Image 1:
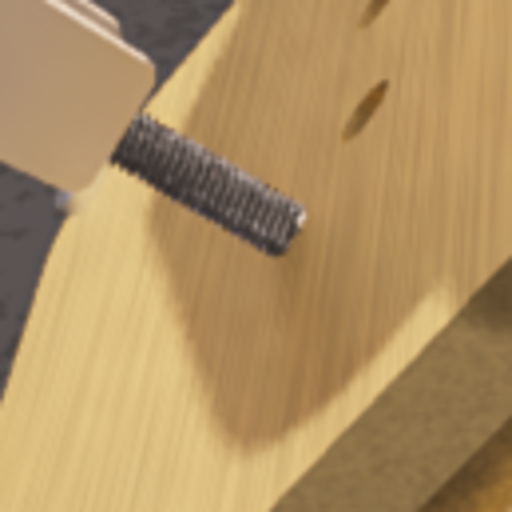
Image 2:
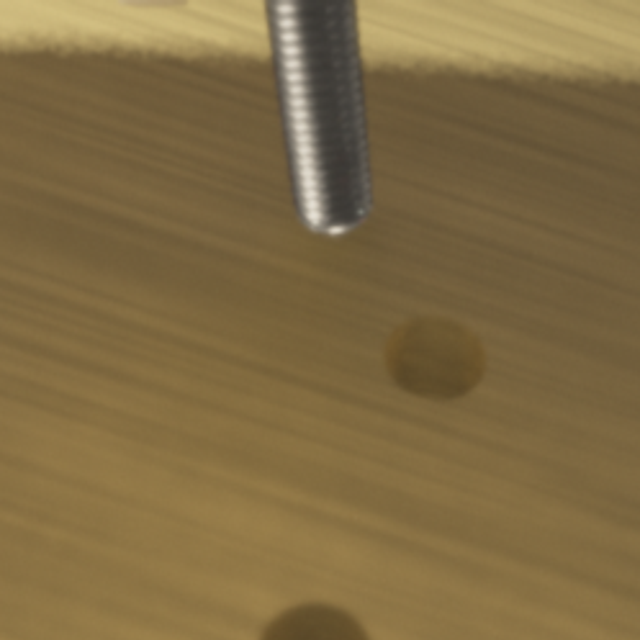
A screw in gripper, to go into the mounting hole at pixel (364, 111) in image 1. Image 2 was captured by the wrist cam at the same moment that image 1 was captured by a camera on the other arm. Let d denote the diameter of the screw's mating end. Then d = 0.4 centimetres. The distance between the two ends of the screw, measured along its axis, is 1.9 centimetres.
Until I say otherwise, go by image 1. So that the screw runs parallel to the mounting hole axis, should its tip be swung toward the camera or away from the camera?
Toward
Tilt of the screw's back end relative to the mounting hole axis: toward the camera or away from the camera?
Toward
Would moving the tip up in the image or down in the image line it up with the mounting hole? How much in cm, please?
0.90 cm up
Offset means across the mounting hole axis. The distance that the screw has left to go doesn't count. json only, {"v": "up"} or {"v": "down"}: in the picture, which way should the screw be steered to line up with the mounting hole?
{"v": "up"}
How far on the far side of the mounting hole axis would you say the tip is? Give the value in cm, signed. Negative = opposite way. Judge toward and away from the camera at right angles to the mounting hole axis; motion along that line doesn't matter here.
-0.40
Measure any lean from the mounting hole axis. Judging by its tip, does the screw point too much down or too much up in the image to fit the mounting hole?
up
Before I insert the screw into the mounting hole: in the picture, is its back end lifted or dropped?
Dropped
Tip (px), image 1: (289, 232)
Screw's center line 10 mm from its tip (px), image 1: (155, 154)
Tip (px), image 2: (333, 207)
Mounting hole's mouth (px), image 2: (435, 357)
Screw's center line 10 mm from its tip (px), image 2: (312, 22)
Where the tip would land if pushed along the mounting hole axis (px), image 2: (333, 212)
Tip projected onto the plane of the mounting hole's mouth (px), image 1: (294, 235)
